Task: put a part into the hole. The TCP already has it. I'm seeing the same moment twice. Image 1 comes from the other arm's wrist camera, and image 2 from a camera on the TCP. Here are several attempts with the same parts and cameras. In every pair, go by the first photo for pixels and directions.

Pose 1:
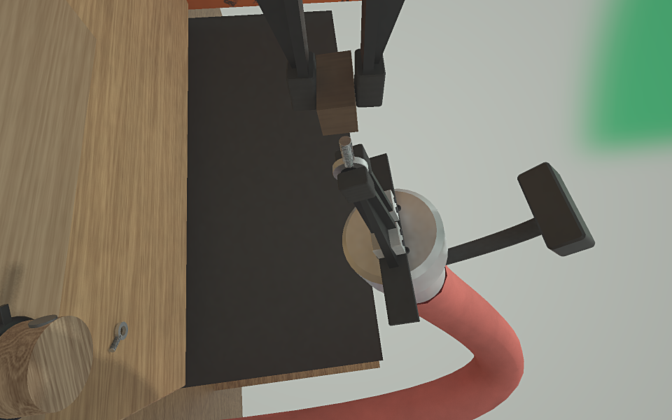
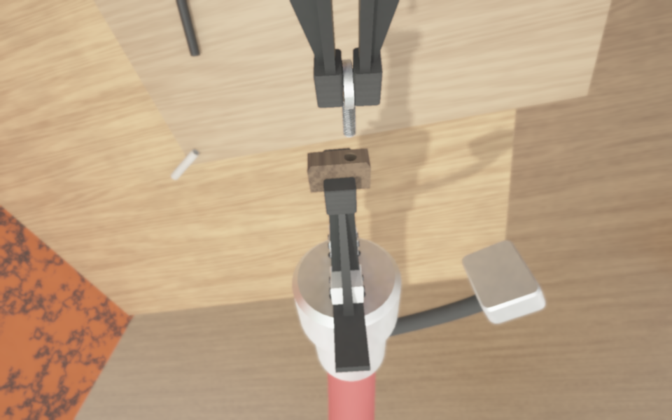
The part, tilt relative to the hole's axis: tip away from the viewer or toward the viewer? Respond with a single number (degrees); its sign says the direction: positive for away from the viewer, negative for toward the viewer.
-0.1
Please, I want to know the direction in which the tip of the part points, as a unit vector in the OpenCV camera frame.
[-0.14, -0.46, -0.88]
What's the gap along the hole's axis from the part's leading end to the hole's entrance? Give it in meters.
0.0139 m

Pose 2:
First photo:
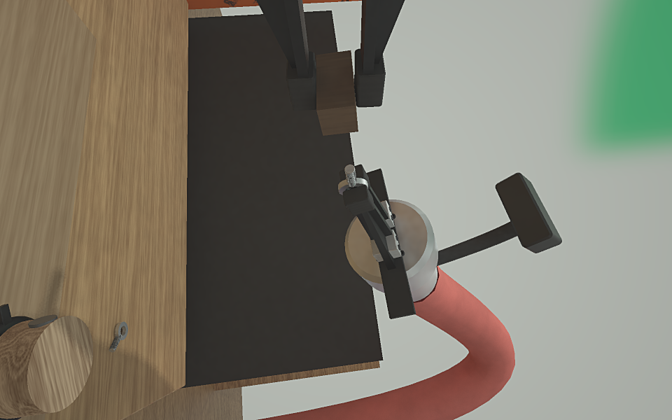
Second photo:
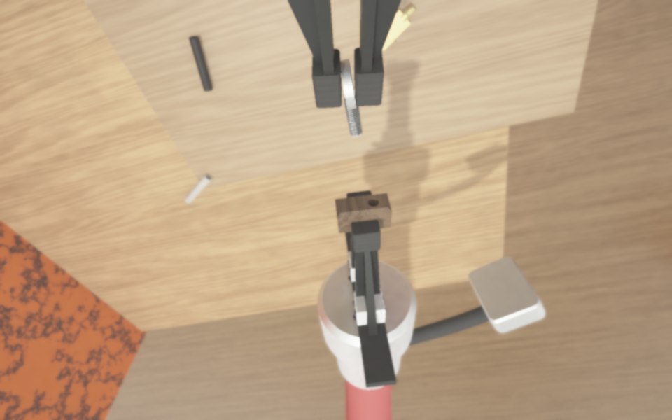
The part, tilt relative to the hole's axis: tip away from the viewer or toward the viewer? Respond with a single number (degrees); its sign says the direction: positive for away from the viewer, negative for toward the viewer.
-5.8
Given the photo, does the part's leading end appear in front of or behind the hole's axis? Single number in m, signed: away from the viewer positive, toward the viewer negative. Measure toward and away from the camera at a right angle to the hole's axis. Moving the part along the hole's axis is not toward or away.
+0.0081
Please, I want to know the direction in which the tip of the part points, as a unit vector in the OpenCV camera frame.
[-0.12, -0.37, -0.92]
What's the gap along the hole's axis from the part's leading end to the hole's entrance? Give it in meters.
0.0480 m
